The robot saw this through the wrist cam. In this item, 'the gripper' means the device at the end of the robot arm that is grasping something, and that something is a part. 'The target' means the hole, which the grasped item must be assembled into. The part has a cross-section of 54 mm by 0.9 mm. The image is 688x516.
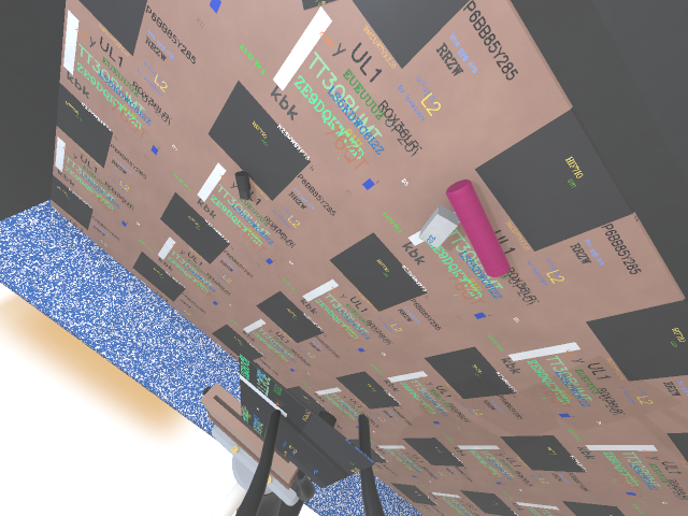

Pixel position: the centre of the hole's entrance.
(250, 427)
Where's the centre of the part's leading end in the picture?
(280, 451)
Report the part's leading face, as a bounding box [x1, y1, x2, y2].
[243, 418, 320, 486]
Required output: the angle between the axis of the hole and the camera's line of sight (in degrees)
12
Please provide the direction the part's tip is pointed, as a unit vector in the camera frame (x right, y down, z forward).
[-0.23, 0.63, 0.74]
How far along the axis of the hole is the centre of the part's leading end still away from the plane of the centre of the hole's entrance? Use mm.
Can't tell exactly when looking along the axis: about 0 to 16 mm. A side view would help.
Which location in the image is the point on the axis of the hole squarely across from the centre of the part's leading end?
(249, 425)
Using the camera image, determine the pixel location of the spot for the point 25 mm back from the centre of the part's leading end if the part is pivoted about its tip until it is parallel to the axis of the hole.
(280, 443)
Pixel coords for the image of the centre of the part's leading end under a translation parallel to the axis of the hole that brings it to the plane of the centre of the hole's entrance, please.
(280, 452)
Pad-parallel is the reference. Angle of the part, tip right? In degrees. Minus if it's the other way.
-9
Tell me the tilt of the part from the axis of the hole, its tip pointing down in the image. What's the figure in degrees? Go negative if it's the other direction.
1
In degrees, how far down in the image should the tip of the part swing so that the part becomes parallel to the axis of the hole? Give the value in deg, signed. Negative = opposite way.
-1
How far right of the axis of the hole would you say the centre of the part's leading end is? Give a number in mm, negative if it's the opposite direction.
18
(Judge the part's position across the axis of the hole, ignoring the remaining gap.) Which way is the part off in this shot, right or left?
It's off to the right.
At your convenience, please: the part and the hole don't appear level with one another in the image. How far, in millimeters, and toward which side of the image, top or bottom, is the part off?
Toward the bottom, 11 mm
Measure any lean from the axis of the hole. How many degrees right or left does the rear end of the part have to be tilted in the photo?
5° left.
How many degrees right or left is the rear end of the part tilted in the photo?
5° right.
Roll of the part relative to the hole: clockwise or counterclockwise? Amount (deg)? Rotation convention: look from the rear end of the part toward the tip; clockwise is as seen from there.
0°
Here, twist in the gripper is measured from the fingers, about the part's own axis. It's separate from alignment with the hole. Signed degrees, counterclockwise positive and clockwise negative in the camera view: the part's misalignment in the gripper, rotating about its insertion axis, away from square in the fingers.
-32°
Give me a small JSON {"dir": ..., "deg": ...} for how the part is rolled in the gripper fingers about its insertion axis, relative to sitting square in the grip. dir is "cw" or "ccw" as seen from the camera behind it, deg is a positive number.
{"dir": "cw", "deg": 32}
